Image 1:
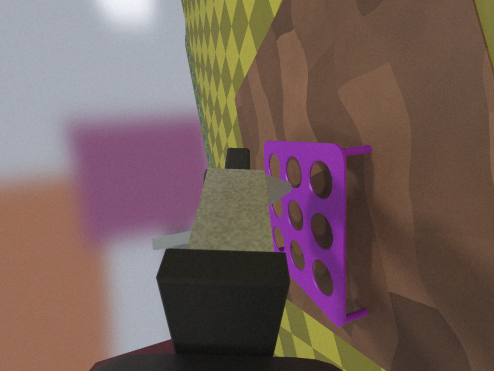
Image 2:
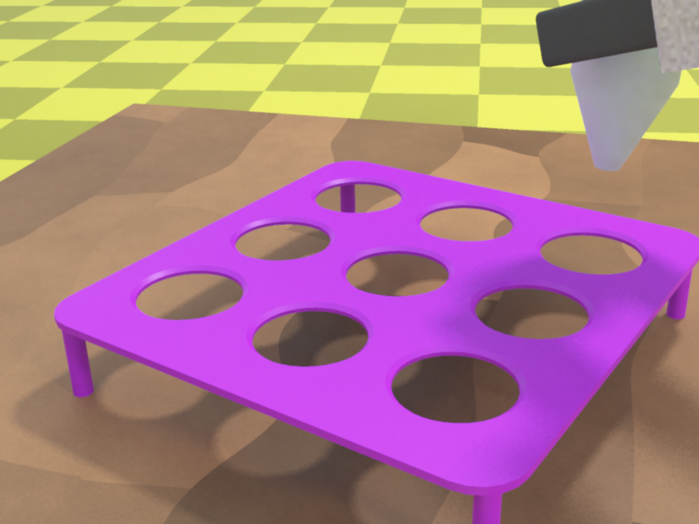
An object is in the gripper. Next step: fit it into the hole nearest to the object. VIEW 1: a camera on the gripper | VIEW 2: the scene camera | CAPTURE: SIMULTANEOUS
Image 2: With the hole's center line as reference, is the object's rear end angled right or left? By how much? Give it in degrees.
4 degrees right
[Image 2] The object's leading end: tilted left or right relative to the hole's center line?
left
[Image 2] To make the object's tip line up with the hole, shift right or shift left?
left
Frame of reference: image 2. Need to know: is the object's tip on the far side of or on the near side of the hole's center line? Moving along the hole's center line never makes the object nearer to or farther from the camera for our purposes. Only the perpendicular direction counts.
near side
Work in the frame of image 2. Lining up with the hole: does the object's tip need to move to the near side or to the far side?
far side
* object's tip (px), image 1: (289, 187)
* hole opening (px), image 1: (319, 180)
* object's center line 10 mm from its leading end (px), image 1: (275, 188)
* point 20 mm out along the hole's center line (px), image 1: (292, 184)
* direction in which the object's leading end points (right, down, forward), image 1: [0.93, -0.10, 0.35]
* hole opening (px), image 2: (591, 249)
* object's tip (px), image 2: (607, 166)
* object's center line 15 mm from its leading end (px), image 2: (618, 108)
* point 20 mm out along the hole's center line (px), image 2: (598, 178)
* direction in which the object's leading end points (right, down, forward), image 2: [-0.06, 0.90, 0.43]
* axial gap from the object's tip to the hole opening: 23.7 mm
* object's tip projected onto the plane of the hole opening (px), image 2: (598, 252)
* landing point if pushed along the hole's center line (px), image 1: (320, 181)
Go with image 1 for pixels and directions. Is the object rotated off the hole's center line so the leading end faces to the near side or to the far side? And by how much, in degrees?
4 degrees to the far side
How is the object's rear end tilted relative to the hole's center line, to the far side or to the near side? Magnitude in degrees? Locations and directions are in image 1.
4 degrees to the near side
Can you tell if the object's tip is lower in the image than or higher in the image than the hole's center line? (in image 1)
lower
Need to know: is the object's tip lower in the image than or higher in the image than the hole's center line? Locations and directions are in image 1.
lower
